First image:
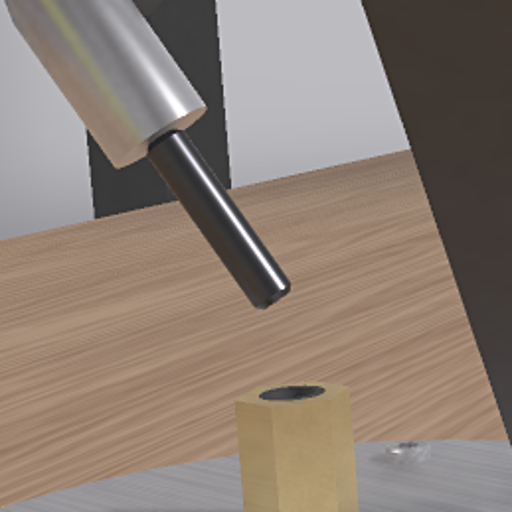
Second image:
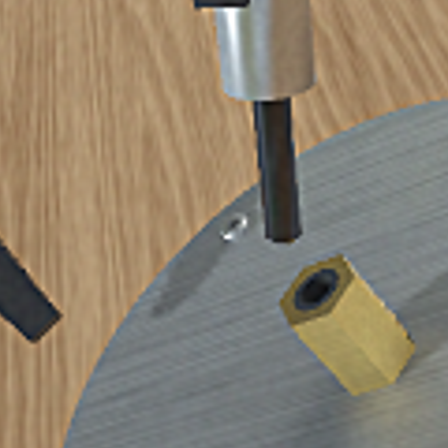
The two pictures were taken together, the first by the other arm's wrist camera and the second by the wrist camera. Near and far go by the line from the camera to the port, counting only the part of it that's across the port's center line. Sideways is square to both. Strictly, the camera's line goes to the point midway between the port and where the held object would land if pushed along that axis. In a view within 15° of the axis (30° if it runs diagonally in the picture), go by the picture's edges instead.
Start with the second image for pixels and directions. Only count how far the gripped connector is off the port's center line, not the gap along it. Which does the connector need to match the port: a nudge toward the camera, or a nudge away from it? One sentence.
It needs a nudge away from the camera.
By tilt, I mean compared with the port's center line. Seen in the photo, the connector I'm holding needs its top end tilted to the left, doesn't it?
Yes
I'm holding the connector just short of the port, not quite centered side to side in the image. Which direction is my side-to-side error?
Rightward.
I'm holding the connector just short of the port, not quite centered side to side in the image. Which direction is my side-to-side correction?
Leftward.
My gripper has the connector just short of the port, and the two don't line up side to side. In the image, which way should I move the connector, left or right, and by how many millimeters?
Left, 1.0 mm
